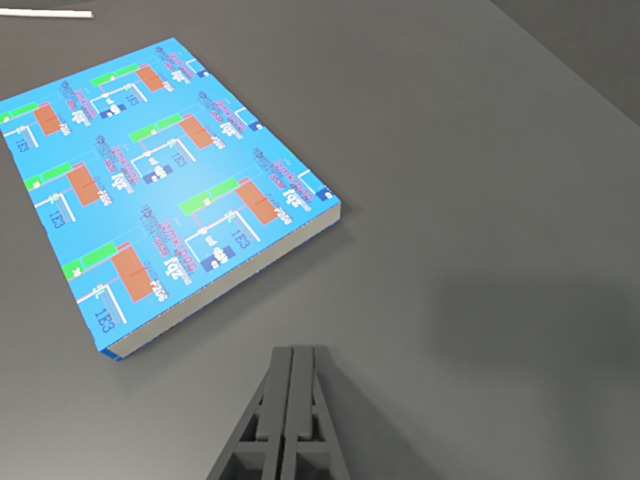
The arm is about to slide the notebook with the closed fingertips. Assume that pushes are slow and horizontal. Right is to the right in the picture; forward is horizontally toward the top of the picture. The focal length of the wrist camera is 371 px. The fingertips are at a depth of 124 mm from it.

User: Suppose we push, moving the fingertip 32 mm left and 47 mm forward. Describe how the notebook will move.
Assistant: It slides along with almost no turn.
